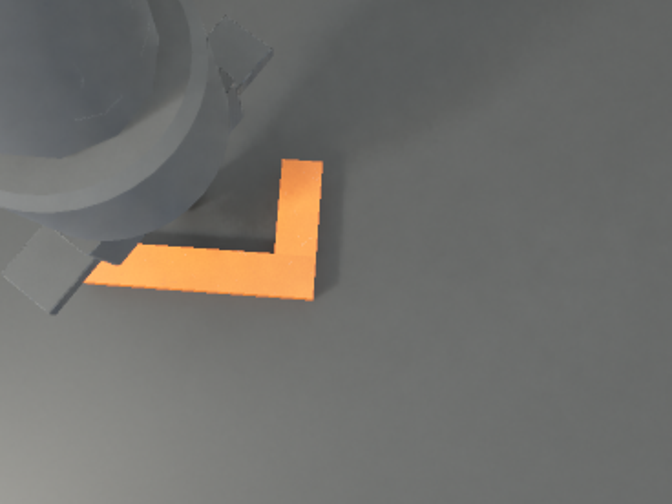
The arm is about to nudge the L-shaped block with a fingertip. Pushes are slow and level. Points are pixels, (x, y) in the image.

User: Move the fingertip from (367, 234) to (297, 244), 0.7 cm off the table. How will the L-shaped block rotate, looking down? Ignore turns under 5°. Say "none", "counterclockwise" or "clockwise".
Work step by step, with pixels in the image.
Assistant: In the image, it goes mostly left.
The center of mass is at (229, 252).
The push's line passes through the center of mass.
Pushing left, through the center of mass, slides it with almost no turn.
Answer: none
